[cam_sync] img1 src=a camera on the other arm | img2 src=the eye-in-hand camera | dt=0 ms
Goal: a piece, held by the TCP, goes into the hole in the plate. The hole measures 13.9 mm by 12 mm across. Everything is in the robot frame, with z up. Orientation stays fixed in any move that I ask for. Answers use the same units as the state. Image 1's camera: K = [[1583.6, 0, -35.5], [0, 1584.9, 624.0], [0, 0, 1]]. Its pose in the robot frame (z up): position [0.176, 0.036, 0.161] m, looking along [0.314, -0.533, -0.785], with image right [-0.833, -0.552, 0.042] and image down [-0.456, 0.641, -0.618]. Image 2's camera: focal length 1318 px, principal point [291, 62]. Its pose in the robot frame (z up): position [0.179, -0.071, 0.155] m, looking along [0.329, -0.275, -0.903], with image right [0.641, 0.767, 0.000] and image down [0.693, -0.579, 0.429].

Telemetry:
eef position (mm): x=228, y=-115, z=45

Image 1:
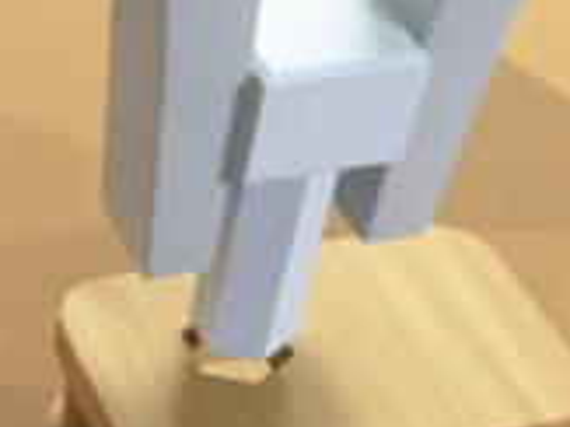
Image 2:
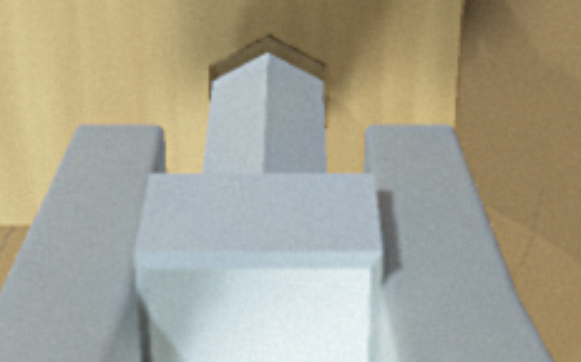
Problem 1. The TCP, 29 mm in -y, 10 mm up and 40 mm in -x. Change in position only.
x=-40, y=-29, z=10

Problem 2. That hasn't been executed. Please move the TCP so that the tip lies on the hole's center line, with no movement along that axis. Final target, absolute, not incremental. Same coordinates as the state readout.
x=228, y=-115, z=45
